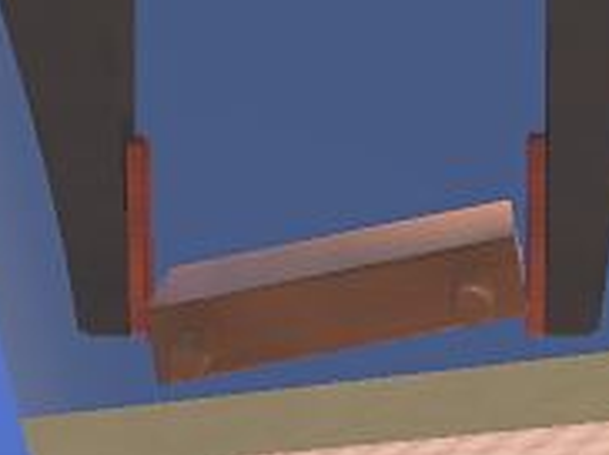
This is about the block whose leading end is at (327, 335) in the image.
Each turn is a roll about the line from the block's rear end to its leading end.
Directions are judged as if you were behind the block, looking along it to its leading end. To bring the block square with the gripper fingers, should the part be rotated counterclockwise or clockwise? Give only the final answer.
counterclockwise
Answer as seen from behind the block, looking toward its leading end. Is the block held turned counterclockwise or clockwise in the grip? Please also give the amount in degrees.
11.3° clockwise
